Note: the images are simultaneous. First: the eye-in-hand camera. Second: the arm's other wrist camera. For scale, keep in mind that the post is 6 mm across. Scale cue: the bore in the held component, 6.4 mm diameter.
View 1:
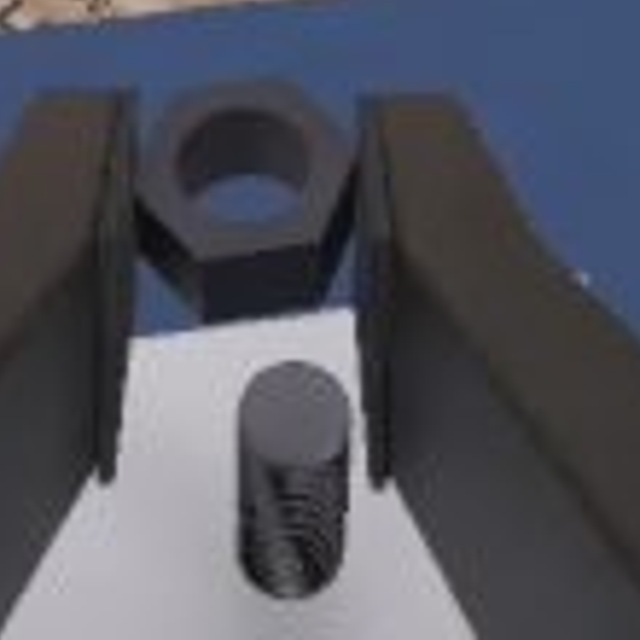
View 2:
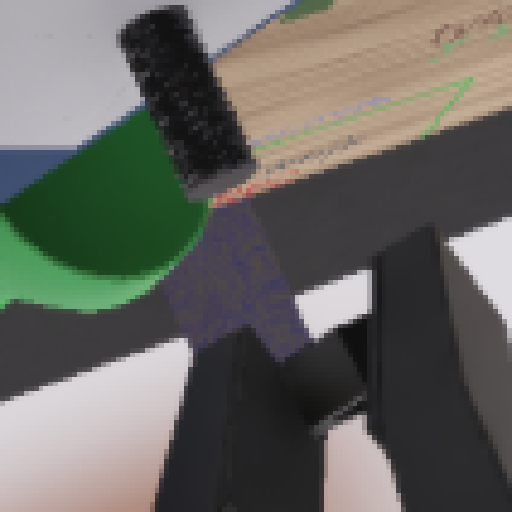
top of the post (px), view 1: (295, 411)
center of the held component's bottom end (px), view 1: (248, 231)
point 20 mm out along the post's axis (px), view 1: (304, 175)
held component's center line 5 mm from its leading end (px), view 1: (243, 165)
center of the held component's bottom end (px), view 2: (337, 337)
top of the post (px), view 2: (224, 183)
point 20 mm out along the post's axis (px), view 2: (338, 433)
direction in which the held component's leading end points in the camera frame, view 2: [-0.48, -0.85, 0.24]
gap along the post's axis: 13.7 mm
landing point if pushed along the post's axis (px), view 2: (259, 168)
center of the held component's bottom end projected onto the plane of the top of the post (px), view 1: (245, 389)
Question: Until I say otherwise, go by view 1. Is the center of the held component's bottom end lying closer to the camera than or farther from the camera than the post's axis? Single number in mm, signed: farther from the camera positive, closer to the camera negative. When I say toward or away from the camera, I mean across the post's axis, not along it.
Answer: +1.1
